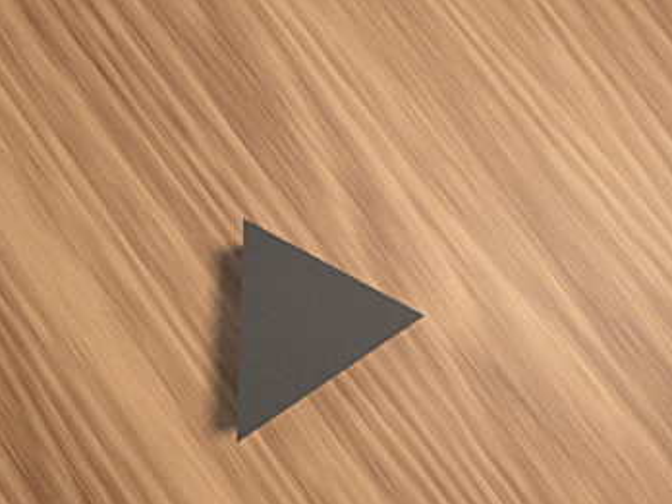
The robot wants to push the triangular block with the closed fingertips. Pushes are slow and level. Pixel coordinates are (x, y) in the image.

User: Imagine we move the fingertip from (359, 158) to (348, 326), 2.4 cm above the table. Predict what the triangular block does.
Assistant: It slides, and turns clockwise by about 25° (seen from above).
